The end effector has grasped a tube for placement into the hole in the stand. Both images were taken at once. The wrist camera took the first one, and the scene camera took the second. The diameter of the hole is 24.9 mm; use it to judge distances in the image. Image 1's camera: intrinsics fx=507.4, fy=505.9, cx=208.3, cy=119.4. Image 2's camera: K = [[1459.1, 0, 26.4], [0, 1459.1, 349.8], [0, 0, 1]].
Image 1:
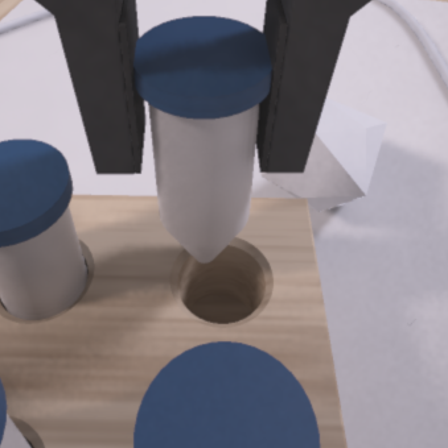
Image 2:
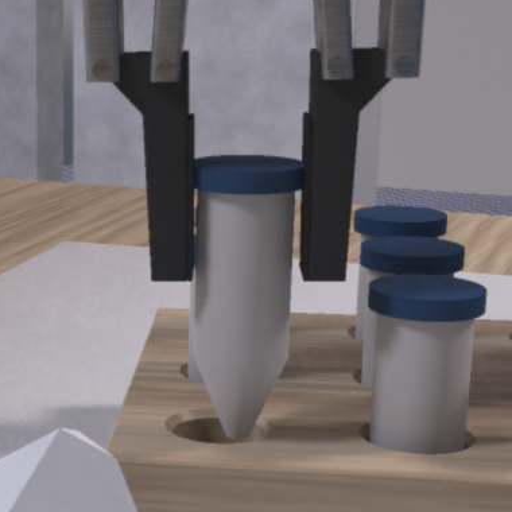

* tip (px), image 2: (237, 435)
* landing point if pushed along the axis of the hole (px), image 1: (204, 254)
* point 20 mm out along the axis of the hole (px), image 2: (222, 352)
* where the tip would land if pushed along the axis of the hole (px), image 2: (237, 435)
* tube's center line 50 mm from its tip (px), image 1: (204, 127)
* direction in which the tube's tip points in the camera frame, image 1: [0.00, 0.75, 0.66]

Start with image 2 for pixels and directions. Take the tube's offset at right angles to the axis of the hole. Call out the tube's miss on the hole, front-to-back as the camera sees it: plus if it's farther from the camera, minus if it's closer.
-8 mm

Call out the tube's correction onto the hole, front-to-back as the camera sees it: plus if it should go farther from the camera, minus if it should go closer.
+8 mm
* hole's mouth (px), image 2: (219, 425)
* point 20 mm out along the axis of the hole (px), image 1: (223, 235)
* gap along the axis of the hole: 0 mm
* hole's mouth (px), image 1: (221, 277)
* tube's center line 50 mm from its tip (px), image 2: (244, 244)
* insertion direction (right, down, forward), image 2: [0.01, 0.96, 0.27]
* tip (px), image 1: (204, 254)
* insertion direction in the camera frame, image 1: [0.00, 0.75, 0.66]
